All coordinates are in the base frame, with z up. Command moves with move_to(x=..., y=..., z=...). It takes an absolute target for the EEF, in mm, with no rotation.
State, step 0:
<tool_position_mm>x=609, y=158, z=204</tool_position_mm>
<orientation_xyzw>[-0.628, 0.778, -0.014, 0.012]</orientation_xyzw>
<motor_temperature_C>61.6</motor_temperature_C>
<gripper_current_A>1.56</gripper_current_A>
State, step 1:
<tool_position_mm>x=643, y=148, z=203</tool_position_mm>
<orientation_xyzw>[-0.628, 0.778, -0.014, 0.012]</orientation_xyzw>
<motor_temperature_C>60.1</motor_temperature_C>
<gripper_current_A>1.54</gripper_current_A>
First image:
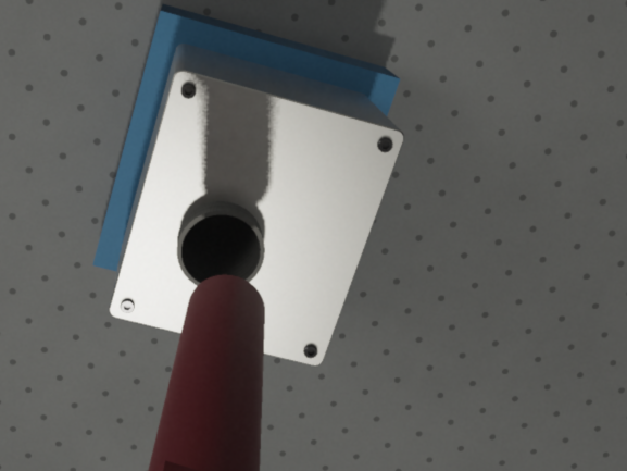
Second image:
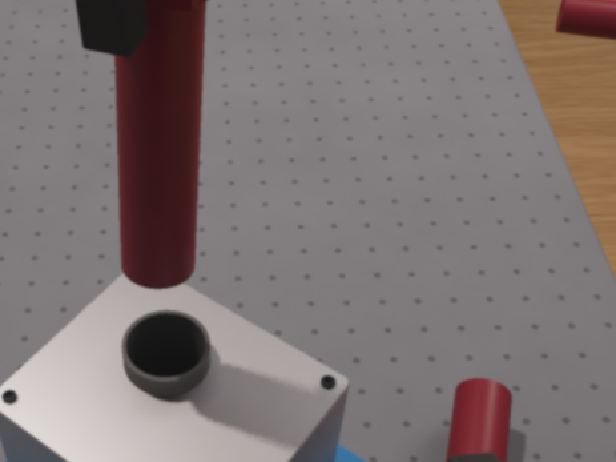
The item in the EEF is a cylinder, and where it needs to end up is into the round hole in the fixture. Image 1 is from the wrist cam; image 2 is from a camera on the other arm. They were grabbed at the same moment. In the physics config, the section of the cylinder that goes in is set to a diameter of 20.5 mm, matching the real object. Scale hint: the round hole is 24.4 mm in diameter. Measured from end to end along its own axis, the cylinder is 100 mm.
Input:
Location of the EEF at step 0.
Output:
x=609, y=158, z=204

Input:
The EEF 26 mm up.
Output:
move_to(x=643, y=148, z=229)
